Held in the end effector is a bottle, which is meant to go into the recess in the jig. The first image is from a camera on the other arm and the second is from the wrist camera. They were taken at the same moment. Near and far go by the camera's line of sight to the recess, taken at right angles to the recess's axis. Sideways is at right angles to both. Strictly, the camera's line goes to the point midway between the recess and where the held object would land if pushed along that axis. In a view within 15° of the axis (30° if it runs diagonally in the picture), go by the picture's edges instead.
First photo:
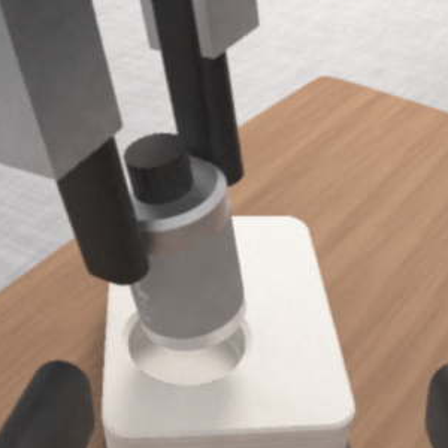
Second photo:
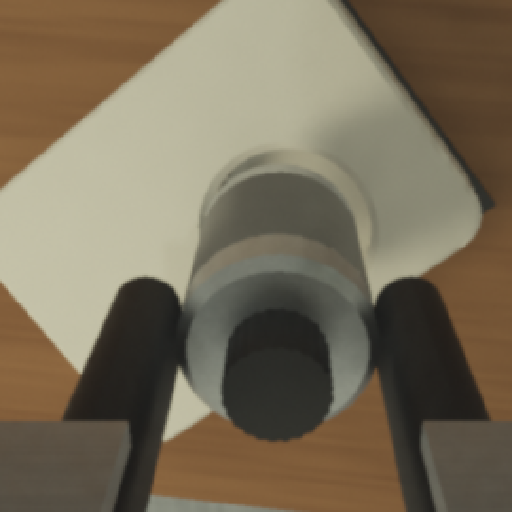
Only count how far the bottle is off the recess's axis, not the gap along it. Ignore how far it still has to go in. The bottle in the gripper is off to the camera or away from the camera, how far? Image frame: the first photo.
To the camera, 1.4 mm.

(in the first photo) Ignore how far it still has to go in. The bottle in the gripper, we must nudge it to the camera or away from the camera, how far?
Away from the camera, 1.4 mm.

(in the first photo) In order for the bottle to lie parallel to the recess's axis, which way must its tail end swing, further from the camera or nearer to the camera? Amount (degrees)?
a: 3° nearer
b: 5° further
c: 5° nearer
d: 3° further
d

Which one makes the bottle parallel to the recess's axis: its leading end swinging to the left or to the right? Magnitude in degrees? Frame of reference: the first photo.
Left, 10°

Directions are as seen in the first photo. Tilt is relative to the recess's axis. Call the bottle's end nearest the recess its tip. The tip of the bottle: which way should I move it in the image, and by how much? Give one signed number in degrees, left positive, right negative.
10°
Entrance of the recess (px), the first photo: (186, 336)
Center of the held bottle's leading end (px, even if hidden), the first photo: (194, 314)
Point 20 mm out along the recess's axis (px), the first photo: (186, 290)
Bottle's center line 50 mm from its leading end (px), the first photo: (163, 188)
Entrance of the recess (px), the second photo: (287, 232)
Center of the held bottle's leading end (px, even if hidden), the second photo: (279, 233)
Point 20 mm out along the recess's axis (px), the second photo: (274, 257)
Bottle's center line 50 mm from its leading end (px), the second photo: (277, 351)
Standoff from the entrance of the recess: 11.1 mm
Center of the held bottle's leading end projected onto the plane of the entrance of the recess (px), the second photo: (286, 220)
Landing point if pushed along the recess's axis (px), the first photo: (194, 339)
